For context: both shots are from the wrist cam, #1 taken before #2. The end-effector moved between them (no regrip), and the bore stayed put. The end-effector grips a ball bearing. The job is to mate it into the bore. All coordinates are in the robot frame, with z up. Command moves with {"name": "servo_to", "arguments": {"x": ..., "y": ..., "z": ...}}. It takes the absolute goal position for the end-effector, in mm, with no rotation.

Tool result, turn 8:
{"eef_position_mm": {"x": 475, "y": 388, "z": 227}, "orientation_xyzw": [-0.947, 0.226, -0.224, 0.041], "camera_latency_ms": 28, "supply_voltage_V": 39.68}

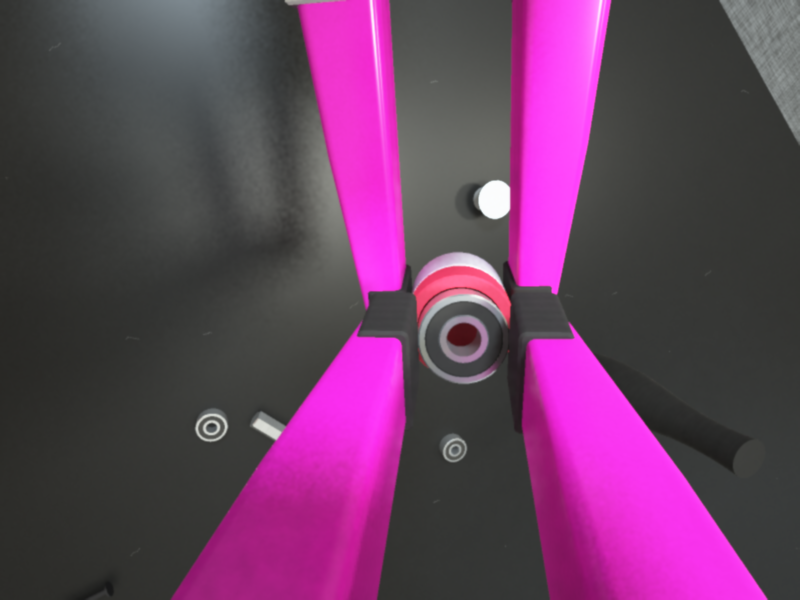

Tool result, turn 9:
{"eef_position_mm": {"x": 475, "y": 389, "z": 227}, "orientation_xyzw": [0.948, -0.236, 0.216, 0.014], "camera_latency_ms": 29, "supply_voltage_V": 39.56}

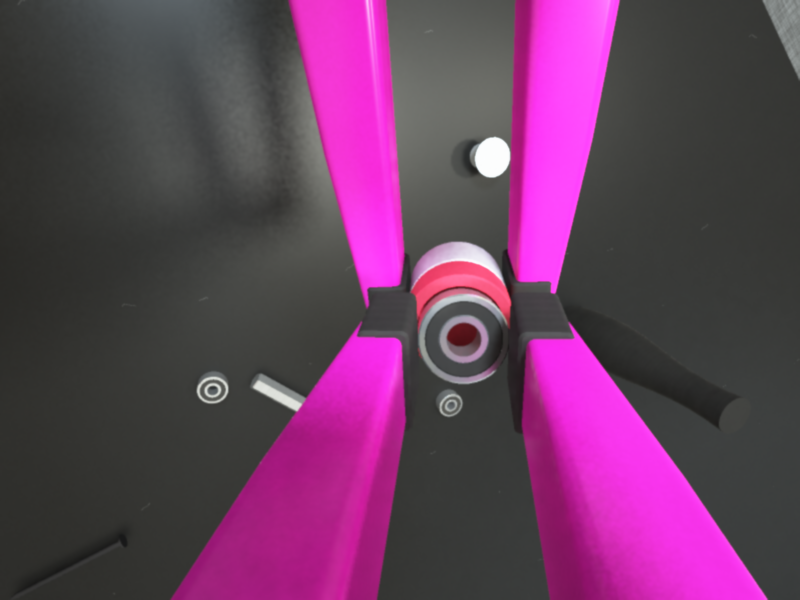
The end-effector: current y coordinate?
389
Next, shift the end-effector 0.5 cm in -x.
{"name": "servo_to", "arguments": {"x": 470, "y": 389, "z": 227}}
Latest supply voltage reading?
39.56 V
